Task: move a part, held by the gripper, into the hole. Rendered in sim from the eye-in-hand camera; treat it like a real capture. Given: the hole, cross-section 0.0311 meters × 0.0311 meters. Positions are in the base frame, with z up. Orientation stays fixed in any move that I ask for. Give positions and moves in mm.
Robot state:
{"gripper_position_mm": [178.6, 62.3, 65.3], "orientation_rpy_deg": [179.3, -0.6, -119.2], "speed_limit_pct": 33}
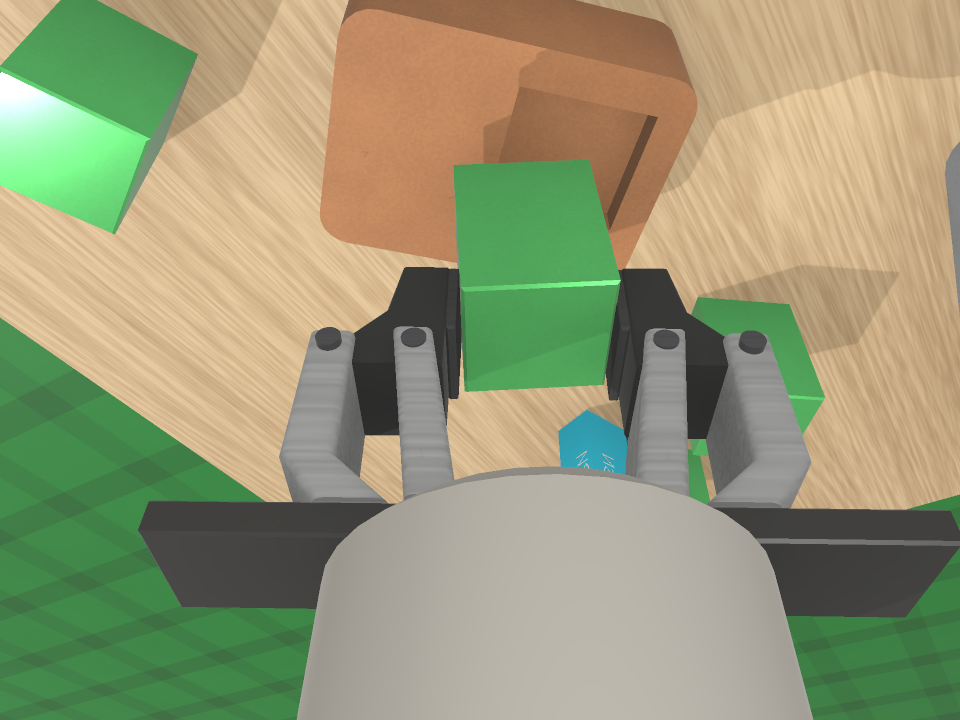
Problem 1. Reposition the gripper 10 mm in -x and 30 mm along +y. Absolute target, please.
[168.6, 92.3, 65.3]

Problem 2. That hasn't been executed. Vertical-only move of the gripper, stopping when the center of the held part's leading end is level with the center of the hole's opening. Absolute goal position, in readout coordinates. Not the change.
[178.6, 62.3, 57.6]

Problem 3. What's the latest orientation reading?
[179.3, -0.6, -119.2]
